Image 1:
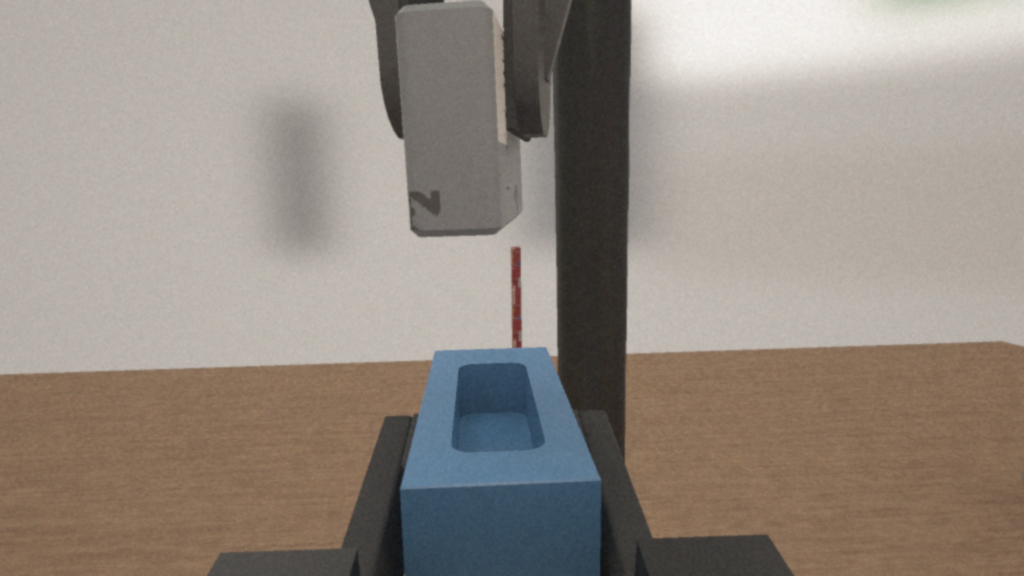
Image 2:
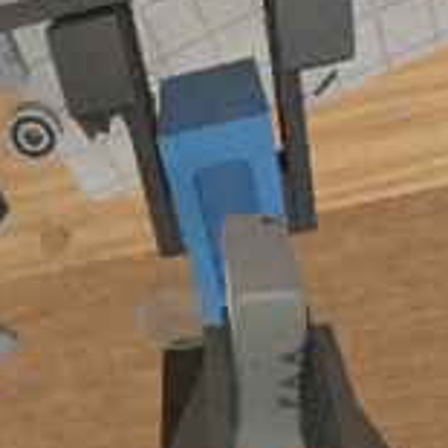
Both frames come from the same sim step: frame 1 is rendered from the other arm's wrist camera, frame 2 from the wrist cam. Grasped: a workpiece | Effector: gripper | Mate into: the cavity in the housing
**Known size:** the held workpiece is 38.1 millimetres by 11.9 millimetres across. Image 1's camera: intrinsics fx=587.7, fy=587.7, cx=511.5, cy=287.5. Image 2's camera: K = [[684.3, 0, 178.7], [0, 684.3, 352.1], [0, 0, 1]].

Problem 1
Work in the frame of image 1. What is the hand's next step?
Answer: Twist the workpiece 9 degrees counterclockwise, as seen from its back end. Shift the workpiece 2.2 mm right and 4.3 mm to the far side. Then guide it straight in.
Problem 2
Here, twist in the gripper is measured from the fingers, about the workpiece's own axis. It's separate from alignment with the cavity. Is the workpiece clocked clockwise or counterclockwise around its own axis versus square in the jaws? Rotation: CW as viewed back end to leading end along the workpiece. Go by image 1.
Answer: Counterclockwise
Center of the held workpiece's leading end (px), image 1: (476, 224)
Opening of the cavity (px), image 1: (494, 398)
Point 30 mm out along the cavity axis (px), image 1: (490, 223)
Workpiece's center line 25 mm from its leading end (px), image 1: (468, 54)
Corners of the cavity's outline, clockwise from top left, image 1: (458, 364), (524, 362), (547, 449), (449, 453)
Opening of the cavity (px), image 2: (236, 238)
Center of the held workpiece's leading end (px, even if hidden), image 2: (253, 295)
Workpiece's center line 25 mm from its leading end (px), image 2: (268, 377)
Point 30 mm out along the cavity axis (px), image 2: (245, 313)
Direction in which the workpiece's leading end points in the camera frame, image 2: [-0.02, -0.64, 0.77]
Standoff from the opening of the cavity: 30.2 mm
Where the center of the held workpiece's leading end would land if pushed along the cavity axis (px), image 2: (242, 221)
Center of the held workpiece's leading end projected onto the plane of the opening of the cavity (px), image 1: (481, 408)
